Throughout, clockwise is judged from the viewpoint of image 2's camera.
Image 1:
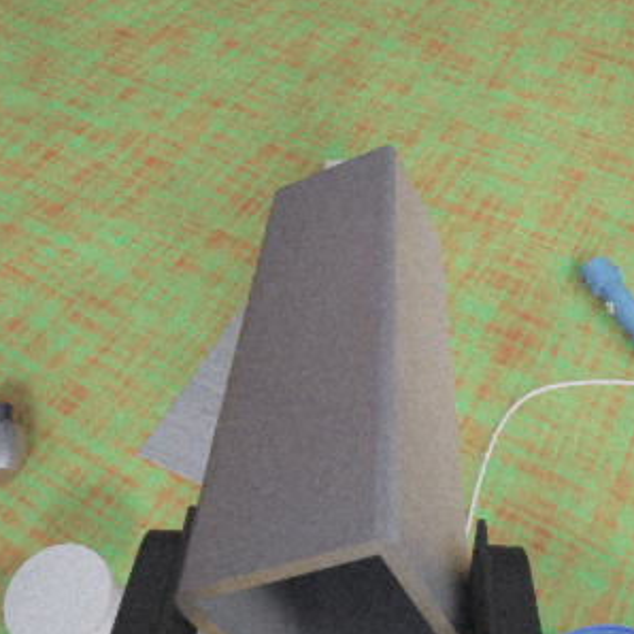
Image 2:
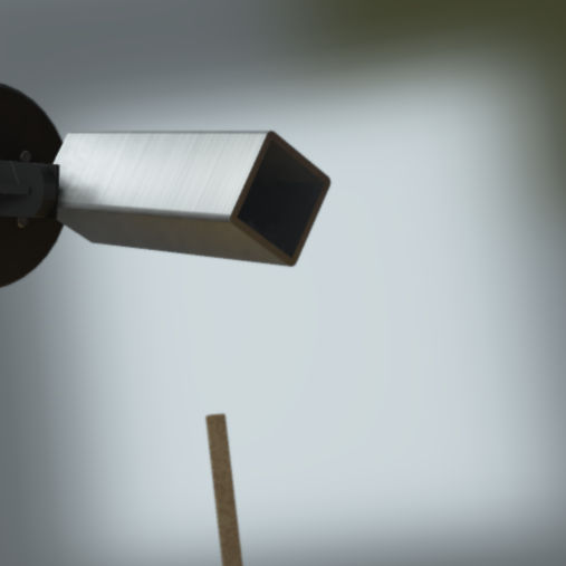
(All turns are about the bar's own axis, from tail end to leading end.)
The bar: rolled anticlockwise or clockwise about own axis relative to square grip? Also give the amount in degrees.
clockwise, 26°
